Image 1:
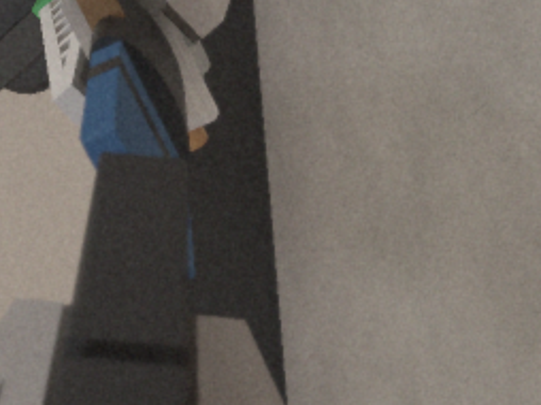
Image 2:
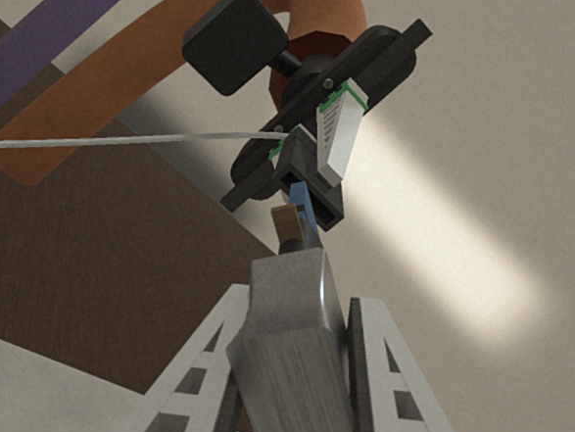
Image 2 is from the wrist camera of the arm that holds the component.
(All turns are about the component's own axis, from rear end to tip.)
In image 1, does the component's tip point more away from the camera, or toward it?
toward
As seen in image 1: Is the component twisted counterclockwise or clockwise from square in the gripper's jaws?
clockwise
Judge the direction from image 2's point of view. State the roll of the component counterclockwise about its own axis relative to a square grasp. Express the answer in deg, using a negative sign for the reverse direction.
+18
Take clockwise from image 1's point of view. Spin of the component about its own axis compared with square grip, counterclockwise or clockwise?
clockwise
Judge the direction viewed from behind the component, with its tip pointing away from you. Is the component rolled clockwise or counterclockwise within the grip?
counterclockwise
